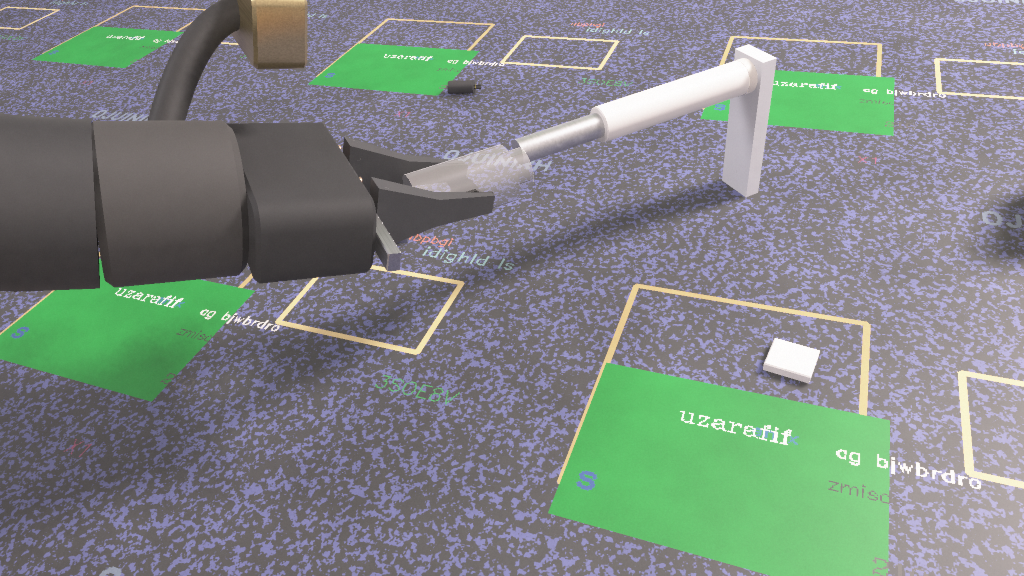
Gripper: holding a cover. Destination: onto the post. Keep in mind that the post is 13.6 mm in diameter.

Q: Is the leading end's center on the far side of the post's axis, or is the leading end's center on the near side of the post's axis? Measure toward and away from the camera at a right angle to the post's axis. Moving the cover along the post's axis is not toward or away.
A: near side
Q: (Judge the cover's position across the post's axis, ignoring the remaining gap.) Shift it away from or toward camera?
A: Away
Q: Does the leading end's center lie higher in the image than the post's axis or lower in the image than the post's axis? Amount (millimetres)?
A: lower, 8.4 mm
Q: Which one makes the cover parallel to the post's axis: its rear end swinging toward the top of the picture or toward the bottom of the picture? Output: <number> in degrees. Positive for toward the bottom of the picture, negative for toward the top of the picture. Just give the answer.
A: 1
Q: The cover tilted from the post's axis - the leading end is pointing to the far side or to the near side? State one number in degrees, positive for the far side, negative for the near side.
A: -1
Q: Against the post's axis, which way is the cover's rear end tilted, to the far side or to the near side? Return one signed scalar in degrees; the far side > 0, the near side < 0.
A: 1
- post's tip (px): (517, 152)
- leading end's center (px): (525, 167)
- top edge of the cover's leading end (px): (519, 147)
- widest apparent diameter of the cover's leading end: 41 px
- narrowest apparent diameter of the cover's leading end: 13 px
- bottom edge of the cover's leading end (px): (531, 186)
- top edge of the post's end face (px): (513, 139)
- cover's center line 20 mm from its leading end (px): (490, 178)
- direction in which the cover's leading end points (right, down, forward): [0.91, -0.34, 0.25]
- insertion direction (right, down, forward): [0.90, -0.35, 0.27]
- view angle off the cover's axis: 71°
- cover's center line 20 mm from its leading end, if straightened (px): (490, 179)
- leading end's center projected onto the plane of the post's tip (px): (526, 166)
